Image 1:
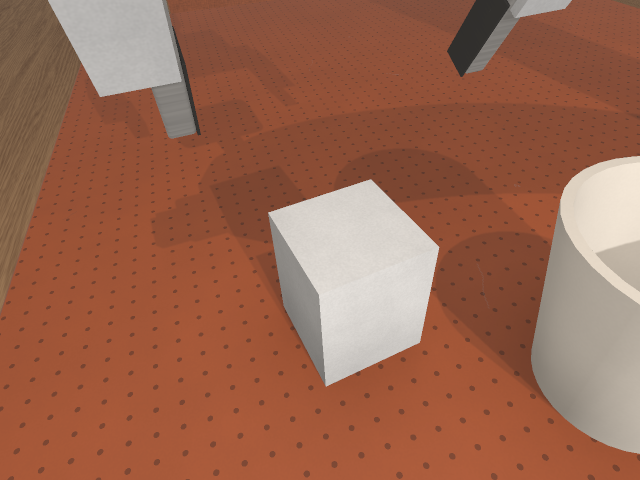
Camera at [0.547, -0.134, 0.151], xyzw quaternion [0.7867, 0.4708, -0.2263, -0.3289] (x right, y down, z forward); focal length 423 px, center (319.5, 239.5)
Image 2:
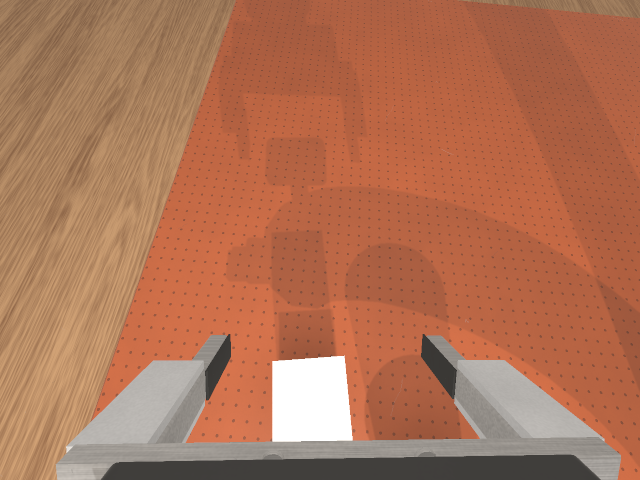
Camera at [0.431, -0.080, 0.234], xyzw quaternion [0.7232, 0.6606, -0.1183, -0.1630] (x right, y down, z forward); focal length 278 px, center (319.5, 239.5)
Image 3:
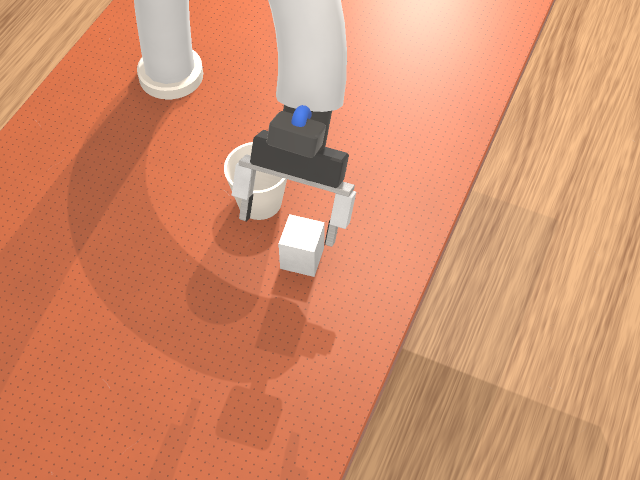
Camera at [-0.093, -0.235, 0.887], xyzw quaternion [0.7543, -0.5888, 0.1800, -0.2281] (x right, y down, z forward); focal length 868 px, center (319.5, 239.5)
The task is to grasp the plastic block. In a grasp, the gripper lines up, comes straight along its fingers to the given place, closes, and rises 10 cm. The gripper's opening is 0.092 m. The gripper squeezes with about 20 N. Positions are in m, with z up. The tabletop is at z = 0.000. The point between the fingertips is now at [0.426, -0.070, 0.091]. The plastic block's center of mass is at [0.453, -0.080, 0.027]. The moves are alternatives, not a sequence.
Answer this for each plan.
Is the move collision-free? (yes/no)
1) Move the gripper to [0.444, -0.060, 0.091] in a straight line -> yes
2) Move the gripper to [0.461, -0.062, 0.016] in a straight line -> no
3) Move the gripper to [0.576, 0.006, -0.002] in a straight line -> no
